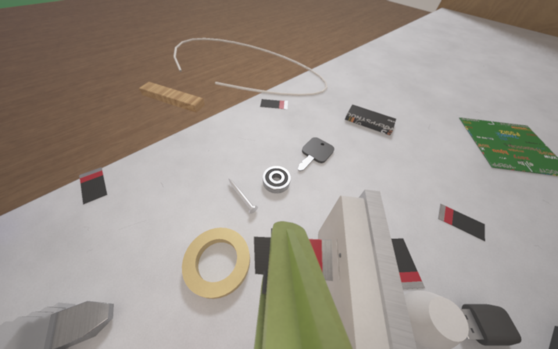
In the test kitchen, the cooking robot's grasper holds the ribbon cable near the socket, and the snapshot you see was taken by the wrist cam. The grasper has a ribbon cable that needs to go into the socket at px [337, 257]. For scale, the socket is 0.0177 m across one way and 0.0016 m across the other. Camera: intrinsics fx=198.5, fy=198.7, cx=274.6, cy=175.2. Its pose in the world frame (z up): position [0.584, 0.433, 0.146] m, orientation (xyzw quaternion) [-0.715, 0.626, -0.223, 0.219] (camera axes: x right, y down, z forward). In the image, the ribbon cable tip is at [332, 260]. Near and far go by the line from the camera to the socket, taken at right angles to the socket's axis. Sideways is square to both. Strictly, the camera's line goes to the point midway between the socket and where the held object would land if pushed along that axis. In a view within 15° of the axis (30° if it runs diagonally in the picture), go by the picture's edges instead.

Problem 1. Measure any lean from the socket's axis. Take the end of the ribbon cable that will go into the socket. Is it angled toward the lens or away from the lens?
Toward the lens
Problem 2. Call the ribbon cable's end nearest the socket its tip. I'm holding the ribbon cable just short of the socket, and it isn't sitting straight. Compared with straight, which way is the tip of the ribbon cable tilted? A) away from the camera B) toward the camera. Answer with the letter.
B
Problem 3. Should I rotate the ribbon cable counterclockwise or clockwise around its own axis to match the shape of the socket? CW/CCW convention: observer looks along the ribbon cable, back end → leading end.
counterclockwise
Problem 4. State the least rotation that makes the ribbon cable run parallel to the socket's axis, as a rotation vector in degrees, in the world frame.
[14, 0, 0]
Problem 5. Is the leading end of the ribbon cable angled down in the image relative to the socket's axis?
no
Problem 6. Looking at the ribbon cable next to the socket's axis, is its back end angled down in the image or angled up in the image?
down
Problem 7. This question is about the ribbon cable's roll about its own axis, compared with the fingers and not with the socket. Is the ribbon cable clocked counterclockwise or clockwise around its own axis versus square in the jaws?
counterclockwise
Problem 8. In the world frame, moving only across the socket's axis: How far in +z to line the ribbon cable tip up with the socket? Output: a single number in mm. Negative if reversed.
-11.2
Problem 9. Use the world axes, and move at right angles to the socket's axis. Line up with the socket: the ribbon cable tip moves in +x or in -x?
+x
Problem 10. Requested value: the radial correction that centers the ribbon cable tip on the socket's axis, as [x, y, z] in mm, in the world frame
[4.7, 0.0, -11.2]
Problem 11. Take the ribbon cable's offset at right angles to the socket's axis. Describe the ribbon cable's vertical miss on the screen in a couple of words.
Too far down
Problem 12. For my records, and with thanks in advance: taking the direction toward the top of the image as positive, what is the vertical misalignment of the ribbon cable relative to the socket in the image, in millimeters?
-1.4 mm
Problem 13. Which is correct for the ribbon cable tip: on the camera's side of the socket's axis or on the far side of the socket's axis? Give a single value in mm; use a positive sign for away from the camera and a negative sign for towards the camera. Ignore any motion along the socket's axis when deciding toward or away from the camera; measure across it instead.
-12.0
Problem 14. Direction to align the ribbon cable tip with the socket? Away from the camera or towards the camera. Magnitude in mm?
12.0 mm away
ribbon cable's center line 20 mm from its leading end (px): [284, 257]
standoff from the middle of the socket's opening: 5.9 mm
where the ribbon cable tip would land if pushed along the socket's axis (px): [346, 262]
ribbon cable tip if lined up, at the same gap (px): [325, 255]
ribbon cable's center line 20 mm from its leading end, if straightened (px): [283, 253]
